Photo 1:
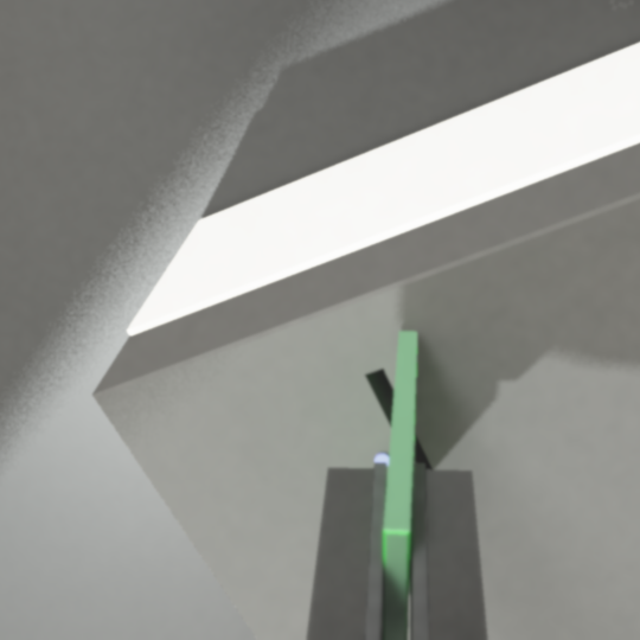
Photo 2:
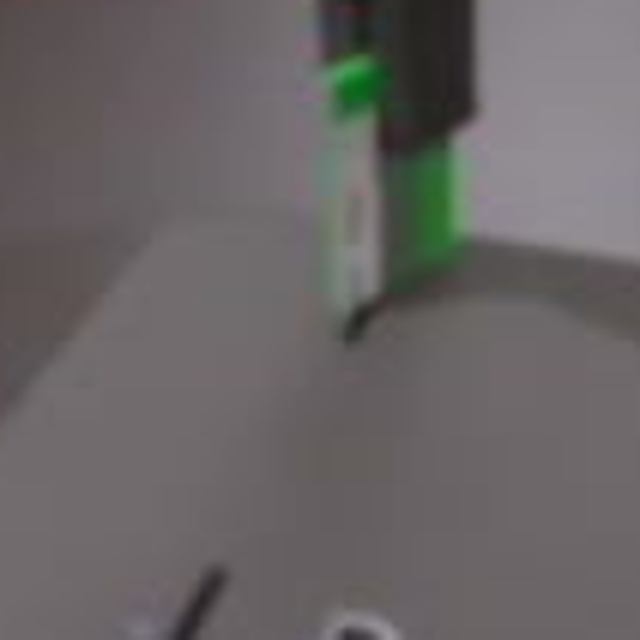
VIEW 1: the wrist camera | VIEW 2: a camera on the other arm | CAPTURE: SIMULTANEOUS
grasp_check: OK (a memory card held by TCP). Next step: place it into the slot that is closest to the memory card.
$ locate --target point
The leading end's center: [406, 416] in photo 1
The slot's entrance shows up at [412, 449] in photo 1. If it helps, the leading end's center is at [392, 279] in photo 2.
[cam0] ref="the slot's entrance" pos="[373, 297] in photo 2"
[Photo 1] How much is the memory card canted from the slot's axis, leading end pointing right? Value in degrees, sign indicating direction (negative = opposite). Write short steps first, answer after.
Leading end at [406, 416]
30 mm back along its center line: [395, 619]
If it were straight, that would be at [405, 616]
The difference has a component of 9.6 px left
At about 11.44 px/mm, that's 9.6 / 11.44 = 0.8 mm
Its rear end leans asin(0.8 / 30) = 2° that way, so its leading end points right
=> 2

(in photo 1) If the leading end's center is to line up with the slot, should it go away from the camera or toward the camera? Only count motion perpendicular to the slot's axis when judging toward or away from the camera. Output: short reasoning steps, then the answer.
Photo 1: leading end at [406, 416], slot at [412, 449]
Photo 2: leading end at [392, 279], slot at [373, 297]
Let g be the gap along the axis, d the offset away from photo 1's camera, and s the offset to the right in photo 1
s ≈ -0.7 mm
In photo 1 it looks -3.8 mm out along the axis: 0.6 g + 0.8 d = -3.8
In photo 2 it looks 2.5 mm out along the axis: 0.88 g - 0.39 d - 0.29 s = 2.5
Solving: g = 0.4 mm, d = -5.0 mm
=> Away

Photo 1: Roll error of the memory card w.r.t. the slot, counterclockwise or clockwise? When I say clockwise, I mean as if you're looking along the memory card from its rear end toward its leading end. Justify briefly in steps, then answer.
Across its leading end, its midline runs from [397, 416] to [415, 417]
Matched to the slot, that would run from [398, 419] to [414, 414]
So it's rolled about 23° clockwise
=> Clockwise
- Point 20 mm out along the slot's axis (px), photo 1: [413, 571]
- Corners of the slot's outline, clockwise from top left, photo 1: [364, 374], [383, 368], [456, 517], [438, 522]
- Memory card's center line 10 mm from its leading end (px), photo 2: [391, 210]
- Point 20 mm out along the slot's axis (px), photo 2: [375, 156]
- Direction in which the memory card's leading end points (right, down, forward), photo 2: [0.06, 0.76, 0.65]
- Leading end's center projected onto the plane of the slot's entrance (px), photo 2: [392, 281]
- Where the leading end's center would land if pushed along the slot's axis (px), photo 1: [406, 415]
